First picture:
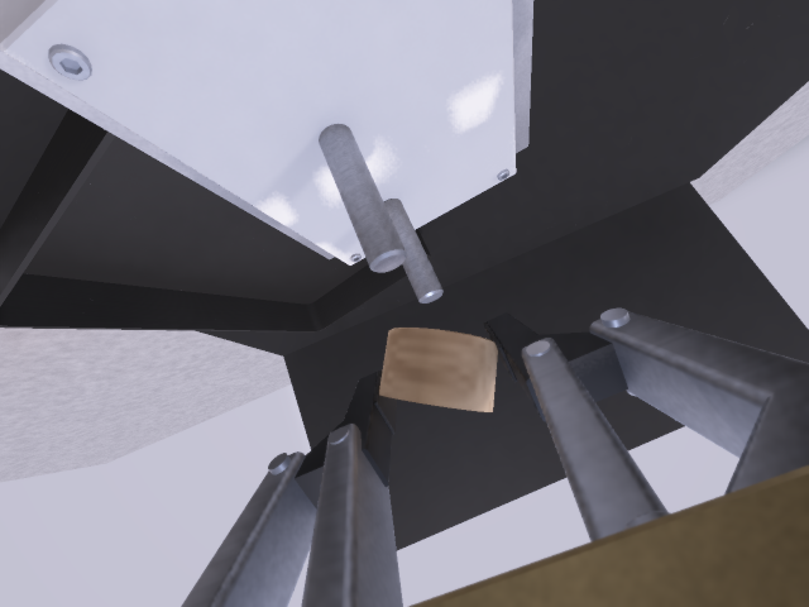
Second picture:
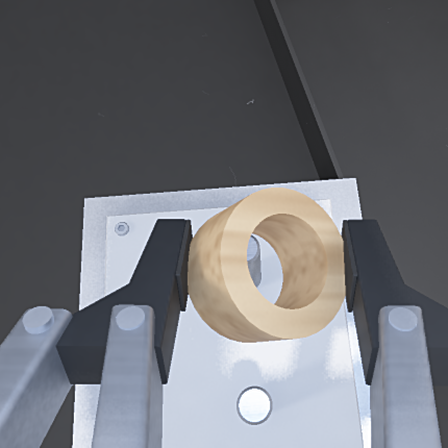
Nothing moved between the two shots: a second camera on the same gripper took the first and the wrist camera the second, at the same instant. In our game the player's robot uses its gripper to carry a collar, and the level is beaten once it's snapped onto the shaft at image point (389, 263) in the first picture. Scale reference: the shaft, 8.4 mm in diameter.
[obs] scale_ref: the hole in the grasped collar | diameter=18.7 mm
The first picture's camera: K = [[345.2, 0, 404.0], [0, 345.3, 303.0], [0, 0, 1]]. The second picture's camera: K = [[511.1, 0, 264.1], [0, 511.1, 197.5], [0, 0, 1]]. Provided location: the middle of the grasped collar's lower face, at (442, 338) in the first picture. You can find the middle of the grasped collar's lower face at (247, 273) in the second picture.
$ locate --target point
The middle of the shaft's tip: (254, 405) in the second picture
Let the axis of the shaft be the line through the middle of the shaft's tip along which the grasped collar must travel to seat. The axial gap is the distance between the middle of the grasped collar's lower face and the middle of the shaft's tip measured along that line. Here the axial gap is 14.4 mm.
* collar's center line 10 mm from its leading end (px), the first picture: (438, 375)
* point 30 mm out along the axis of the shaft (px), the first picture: (449, 401)
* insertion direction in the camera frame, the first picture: [-0.38, -0.88, 0.30]
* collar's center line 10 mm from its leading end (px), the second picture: (270, 266)
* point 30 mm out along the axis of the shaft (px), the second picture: (250, 409)
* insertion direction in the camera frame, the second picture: [0.00, 0.36, 0.93]
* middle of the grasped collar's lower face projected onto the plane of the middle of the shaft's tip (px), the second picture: (249, 286)
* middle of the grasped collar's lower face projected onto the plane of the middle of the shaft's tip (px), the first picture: (421, 292)

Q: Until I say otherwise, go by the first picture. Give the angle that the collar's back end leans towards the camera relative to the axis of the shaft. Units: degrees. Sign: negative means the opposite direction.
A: -1

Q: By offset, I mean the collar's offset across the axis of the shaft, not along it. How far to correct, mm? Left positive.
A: 4 mm

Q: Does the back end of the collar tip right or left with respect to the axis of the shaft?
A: left

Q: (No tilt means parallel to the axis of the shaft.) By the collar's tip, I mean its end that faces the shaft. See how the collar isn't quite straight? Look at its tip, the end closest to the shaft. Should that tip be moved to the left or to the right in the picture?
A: Left

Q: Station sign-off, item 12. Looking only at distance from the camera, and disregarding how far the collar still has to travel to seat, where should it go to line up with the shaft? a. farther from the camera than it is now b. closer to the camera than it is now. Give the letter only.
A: b
